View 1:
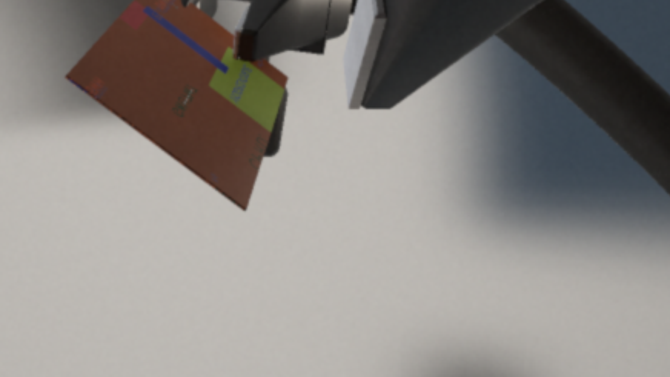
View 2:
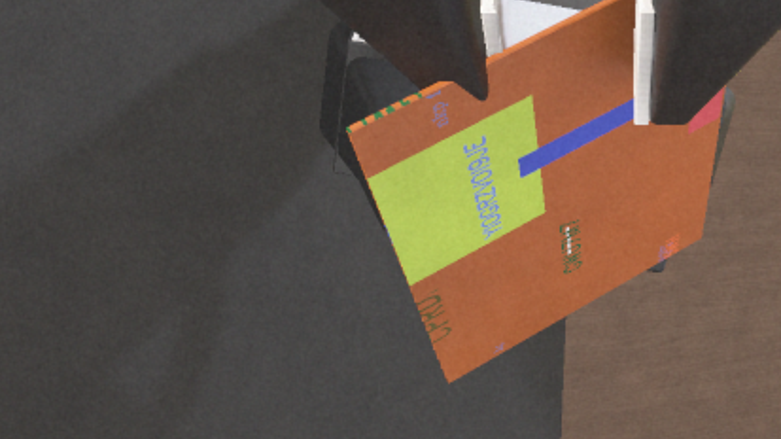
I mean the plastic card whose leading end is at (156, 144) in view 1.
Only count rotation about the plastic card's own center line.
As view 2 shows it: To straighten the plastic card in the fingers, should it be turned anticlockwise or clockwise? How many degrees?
clockwise, 31.7 degrees
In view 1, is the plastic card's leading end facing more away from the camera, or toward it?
toward
